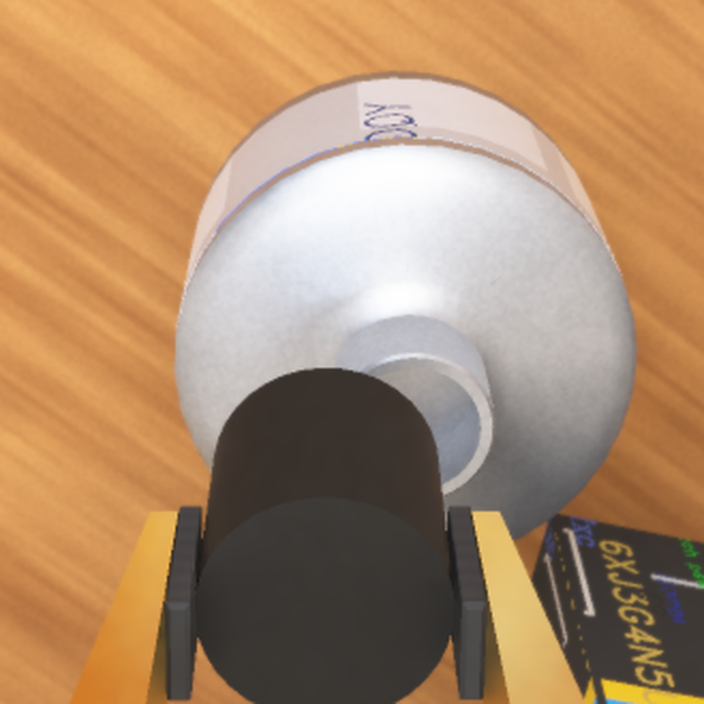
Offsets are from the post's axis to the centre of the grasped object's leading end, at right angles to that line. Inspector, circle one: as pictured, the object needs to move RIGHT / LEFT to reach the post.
Right
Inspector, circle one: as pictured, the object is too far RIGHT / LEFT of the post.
Left
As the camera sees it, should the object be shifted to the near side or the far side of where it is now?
the far side
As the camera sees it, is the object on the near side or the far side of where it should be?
the near side
